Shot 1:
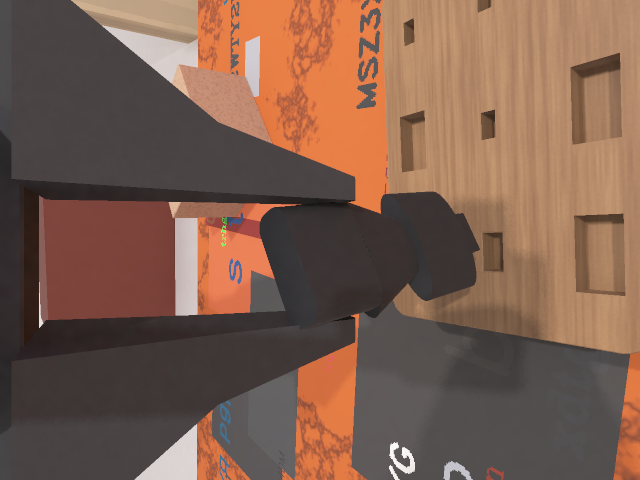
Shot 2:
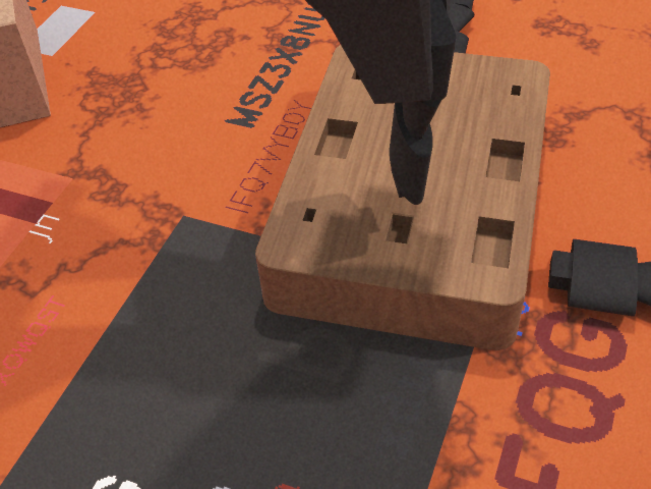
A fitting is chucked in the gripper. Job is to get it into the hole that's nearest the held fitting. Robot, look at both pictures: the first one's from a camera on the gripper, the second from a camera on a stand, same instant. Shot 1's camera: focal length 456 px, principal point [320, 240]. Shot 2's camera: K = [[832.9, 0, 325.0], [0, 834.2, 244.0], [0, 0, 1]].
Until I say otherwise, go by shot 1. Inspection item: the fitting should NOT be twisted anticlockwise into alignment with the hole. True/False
True

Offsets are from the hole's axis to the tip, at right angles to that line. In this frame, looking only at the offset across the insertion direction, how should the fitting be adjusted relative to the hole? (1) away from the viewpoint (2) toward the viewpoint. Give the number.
1

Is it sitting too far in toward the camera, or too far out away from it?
Too far in toward the camera

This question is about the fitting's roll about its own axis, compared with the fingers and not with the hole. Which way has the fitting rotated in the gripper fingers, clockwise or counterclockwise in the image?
Counterclockwise

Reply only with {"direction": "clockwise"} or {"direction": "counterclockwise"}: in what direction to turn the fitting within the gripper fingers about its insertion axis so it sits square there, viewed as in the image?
{"direction": "clockwise"}

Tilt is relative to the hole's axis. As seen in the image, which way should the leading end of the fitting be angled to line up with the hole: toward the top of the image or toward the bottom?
bottom

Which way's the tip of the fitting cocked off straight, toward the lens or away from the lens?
Away

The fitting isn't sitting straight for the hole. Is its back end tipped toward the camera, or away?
Toward

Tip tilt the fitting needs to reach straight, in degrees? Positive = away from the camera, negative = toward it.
-4.6°

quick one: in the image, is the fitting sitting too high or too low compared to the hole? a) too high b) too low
a

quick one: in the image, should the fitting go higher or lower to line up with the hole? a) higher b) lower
b
